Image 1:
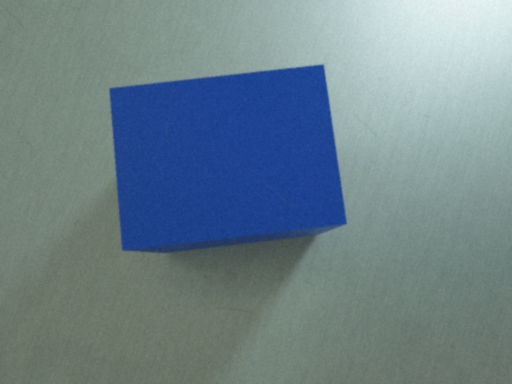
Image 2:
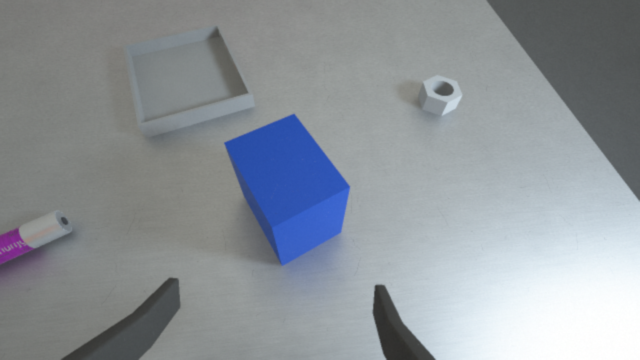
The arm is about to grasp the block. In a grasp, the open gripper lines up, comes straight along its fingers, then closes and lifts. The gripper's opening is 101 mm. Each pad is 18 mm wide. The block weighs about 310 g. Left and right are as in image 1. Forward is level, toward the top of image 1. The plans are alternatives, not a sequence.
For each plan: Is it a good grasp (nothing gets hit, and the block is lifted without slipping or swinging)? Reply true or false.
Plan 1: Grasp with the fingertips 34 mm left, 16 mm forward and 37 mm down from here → false
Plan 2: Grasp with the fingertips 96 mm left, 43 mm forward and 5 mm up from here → false
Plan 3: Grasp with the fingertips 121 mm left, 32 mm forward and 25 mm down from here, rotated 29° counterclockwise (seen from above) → true
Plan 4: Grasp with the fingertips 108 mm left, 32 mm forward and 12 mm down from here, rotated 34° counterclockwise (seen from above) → true
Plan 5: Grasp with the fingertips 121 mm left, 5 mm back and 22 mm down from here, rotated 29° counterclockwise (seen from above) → false
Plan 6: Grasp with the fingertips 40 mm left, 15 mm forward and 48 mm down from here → false
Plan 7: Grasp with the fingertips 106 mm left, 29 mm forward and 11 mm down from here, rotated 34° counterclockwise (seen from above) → true
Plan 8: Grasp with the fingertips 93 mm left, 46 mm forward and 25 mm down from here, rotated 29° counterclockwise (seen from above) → true
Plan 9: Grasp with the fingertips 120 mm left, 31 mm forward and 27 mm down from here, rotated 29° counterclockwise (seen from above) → true
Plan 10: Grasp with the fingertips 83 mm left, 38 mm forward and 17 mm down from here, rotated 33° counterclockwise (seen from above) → true
